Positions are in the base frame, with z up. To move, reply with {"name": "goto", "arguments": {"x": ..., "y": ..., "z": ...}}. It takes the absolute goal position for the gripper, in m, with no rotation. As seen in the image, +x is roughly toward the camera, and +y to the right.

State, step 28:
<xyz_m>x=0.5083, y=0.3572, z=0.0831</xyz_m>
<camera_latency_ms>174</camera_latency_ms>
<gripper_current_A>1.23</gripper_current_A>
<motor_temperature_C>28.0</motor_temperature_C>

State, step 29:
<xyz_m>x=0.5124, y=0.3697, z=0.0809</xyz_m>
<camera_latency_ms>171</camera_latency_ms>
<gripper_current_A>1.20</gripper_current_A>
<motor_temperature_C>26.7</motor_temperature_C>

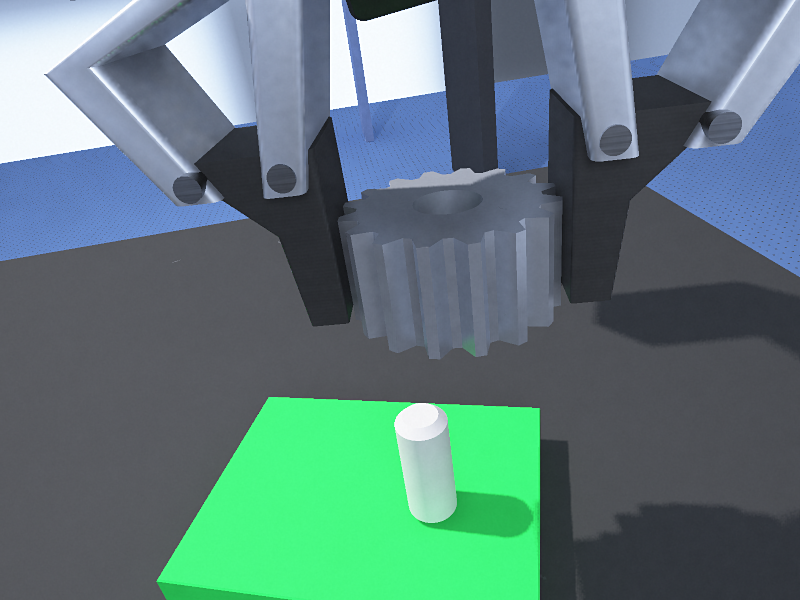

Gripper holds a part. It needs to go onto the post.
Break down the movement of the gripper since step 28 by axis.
x=0.0041, y=0.0125, z=-0.0022

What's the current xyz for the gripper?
x=0.5124, y=0.3697, z=0.0809

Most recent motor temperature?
26.7 C

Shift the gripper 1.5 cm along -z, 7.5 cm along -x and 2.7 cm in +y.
{"name": "goto", "arguments": {"x": 0.4374, "y": 0.3967, "z": 0.0659}}
